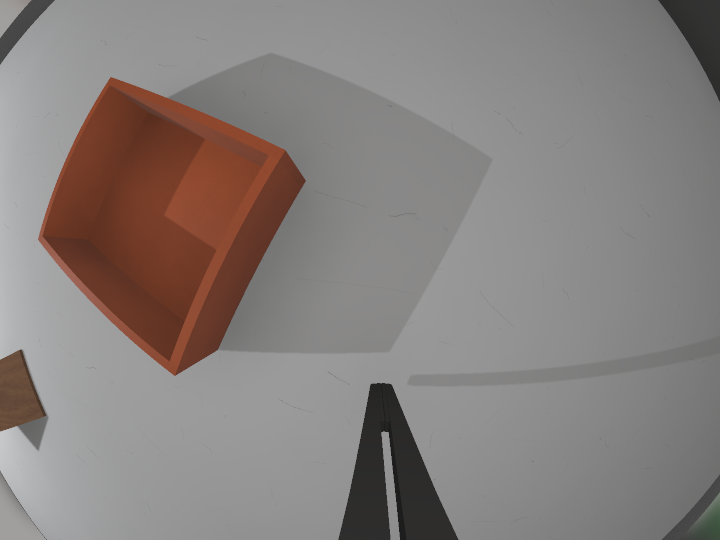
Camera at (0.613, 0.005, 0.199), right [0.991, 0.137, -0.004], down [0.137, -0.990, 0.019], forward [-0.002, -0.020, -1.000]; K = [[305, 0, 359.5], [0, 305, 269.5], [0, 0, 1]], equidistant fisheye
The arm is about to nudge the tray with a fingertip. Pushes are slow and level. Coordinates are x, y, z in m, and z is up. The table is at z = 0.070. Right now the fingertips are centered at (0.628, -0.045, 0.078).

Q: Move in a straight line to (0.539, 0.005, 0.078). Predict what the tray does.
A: It slides along with almost no turn.

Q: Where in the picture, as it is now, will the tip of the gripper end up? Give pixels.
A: (195, 243)

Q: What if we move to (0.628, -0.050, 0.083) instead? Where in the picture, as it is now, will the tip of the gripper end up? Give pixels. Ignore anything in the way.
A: (379, 403)
